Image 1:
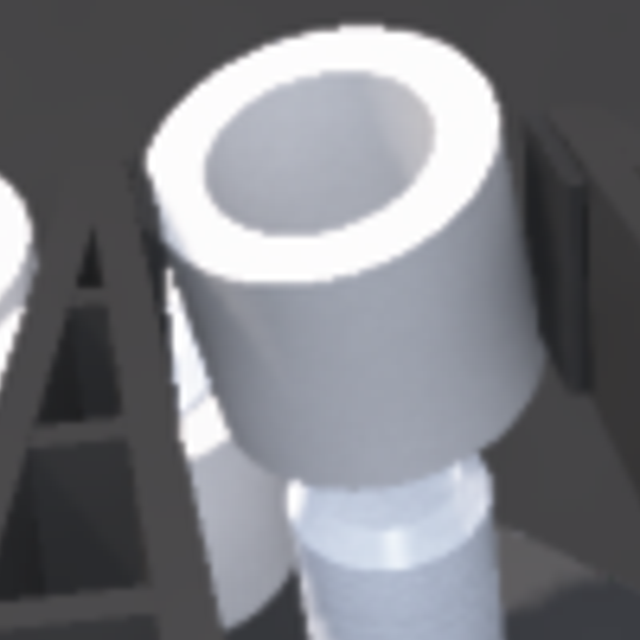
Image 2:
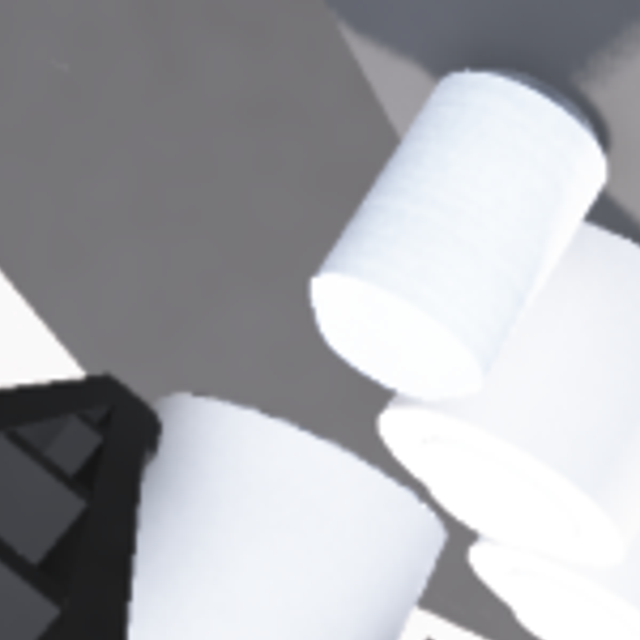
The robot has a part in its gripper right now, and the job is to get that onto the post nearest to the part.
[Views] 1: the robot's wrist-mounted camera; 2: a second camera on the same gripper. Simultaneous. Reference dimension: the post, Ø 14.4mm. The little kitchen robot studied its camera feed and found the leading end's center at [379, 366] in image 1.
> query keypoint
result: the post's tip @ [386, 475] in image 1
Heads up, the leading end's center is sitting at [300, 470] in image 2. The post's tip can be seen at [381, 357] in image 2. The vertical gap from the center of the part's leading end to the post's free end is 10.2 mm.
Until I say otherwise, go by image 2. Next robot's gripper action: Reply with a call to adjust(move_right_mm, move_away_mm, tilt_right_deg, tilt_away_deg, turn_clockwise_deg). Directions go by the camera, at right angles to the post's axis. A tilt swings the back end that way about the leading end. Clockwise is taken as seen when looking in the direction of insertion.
adjust(0.7, -0.6, -6, 0, 0)
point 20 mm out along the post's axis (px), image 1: [360, 270]
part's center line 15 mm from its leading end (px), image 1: [334, 210]
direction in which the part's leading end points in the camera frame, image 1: [0.29, 0.61, 0.74]
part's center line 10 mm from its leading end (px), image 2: [241, 594]
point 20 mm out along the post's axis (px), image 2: [238, 587]
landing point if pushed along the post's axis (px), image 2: [372, 354]
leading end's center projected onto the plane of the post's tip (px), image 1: [392, 467]

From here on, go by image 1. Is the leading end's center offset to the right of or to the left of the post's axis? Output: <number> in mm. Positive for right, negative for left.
0.5
